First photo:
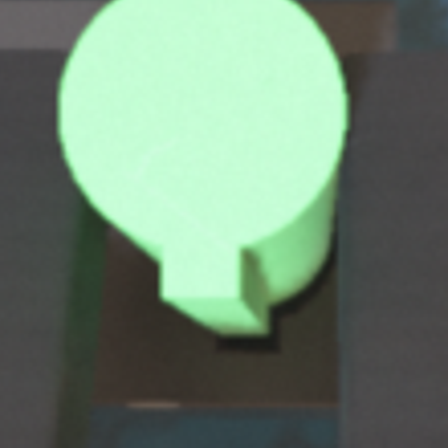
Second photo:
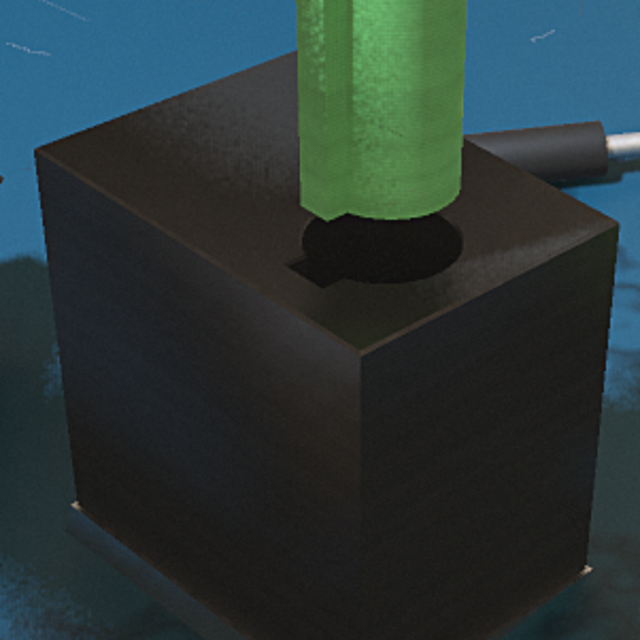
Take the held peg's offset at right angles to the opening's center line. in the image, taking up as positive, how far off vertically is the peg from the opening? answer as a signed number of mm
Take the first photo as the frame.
+1 mm
